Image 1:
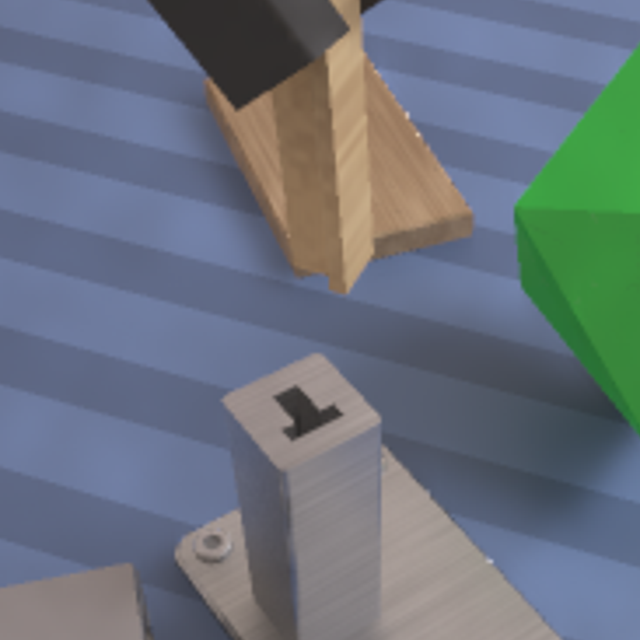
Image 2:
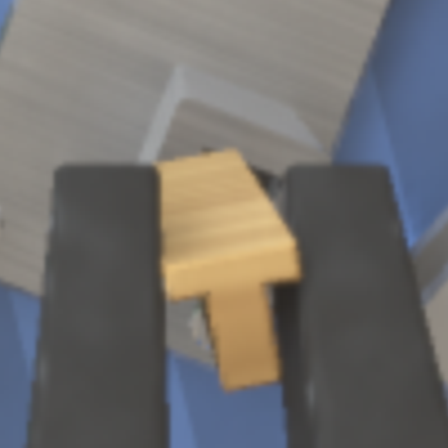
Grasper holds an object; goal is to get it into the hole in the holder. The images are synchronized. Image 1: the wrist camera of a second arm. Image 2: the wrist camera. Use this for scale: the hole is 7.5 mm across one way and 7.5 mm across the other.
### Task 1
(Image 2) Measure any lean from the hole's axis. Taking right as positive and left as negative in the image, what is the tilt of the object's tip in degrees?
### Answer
-2°

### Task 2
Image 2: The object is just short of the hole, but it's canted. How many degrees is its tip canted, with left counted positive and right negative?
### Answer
+2°

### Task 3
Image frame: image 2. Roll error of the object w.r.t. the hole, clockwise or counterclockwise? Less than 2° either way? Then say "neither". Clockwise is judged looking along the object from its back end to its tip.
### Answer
Counterclockwise

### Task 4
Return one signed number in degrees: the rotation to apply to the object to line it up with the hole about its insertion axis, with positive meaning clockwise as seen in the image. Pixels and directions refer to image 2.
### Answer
32

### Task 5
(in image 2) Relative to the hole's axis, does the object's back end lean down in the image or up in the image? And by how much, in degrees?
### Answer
Down, 1°

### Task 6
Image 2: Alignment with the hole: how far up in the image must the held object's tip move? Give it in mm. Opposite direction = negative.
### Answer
-2.9

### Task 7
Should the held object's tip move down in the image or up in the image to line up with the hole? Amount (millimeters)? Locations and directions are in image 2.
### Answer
Down, 2.9 mm

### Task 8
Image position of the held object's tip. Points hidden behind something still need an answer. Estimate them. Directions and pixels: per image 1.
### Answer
(329, 267)

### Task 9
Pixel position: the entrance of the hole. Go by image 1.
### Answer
(301, 409)

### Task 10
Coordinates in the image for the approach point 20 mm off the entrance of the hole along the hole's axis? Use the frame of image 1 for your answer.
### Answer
(291, 283)

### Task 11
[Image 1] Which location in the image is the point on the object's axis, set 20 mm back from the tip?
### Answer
(315, 106)

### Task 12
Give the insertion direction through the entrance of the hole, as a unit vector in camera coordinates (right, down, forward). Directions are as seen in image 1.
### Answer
[-0.03, 0.62, 0.78]

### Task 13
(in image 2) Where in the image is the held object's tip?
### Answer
(197, 204)

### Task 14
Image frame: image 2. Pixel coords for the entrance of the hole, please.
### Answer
(228, 202)

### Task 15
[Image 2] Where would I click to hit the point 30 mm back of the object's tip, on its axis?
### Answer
(228, 286)

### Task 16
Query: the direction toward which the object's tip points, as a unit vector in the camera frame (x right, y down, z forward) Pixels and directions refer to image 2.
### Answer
[0.00, 0.03, 1.00]

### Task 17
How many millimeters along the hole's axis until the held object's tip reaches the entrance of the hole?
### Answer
21.5 mm

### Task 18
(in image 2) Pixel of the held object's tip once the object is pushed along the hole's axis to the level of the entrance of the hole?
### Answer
(191, 168)

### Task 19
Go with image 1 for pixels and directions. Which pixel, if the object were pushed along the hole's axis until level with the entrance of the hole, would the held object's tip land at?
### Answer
(336, 403)
